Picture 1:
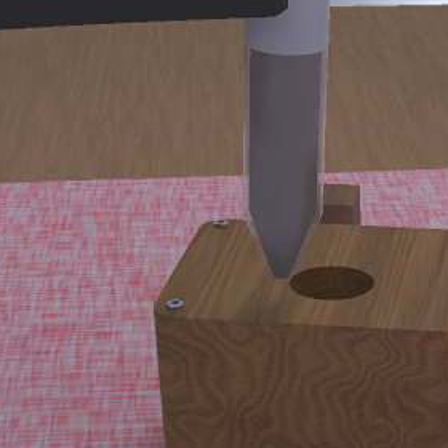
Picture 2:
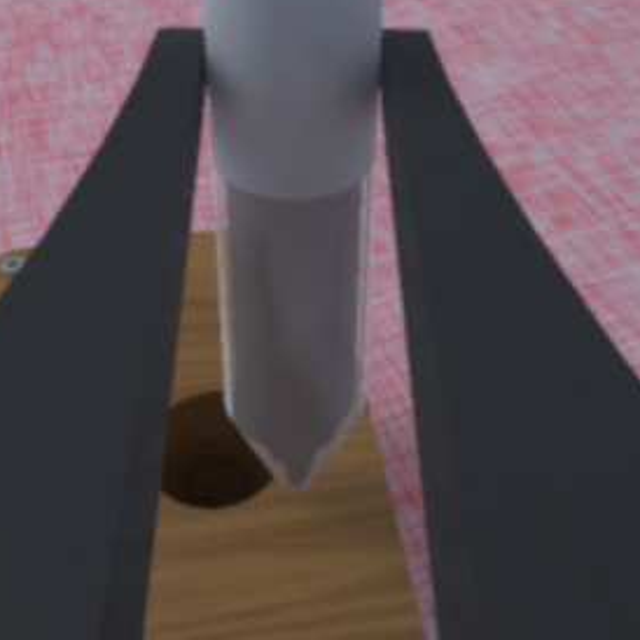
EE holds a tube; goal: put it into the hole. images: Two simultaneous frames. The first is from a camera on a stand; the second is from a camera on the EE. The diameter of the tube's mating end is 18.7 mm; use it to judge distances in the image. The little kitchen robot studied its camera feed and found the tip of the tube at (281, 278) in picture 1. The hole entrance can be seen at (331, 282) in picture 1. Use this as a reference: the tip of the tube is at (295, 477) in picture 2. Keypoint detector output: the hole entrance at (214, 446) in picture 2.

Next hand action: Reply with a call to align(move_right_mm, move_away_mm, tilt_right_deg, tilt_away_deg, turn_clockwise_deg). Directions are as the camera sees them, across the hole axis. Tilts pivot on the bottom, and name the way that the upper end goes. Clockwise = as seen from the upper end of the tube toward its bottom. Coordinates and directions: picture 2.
align(-11.8, 9.8, 0, -3, 0)
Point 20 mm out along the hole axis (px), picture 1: (330, 206)
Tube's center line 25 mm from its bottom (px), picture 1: (283, 179)
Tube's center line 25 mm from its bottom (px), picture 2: (295, 350)
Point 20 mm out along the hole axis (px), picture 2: (209, 357)
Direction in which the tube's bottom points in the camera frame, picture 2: [0.00, 0.86, 0.50]
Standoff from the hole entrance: 5.2 mm
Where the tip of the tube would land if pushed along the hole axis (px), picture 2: (295, 500)
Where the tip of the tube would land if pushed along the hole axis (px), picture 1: (281, 298)
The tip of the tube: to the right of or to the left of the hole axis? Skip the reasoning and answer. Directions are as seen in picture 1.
Left
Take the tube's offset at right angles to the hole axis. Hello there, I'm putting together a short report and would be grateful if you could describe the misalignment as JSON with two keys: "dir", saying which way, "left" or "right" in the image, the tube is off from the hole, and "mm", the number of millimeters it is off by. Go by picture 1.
{"dir": "left", "mm": 12.4}
